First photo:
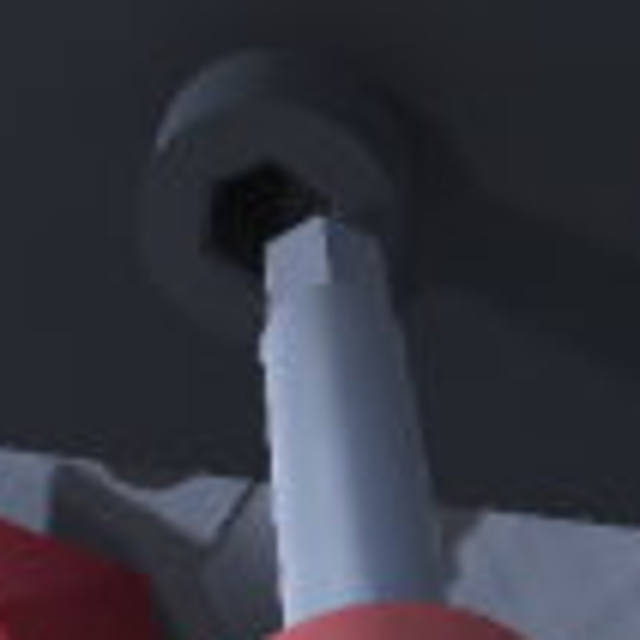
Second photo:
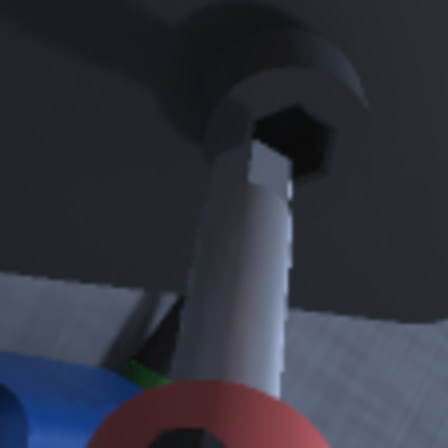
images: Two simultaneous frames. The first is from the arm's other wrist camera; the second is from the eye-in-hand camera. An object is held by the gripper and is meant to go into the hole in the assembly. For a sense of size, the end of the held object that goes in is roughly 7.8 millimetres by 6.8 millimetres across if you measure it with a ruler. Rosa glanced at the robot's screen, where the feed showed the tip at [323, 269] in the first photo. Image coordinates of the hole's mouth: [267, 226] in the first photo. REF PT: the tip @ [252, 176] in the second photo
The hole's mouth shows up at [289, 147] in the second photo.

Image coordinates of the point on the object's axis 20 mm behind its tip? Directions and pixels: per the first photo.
[343, 429]

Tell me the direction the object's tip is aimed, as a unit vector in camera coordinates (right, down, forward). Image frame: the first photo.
[-0.13, -0.43, 0.90]

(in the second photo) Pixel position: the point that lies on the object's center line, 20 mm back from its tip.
[239, 277]

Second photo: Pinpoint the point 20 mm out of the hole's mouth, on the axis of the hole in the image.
[312, 244]

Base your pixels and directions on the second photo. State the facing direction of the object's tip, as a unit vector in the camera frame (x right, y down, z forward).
[0.13, -0.39, 0.91]

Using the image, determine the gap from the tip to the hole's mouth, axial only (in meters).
0.0066

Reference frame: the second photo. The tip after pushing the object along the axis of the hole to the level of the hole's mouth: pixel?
[247, 147]

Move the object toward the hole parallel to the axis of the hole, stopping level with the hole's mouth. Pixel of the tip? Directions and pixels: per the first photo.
[331, 226]

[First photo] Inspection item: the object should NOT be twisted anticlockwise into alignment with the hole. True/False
True

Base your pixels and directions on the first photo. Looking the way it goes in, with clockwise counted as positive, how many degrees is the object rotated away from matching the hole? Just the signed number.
-8.2

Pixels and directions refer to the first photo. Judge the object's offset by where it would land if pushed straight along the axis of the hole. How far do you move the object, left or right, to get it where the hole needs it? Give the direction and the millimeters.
3.8 mm left

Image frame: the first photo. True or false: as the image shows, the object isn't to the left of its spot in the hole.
True

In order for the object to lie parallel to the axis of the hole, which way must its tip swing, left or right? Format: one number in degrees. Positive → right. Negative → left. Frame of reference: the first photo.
7.6

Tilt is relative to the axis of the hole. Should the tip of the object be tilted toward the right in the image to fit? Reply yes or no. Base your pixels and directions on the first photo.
yes
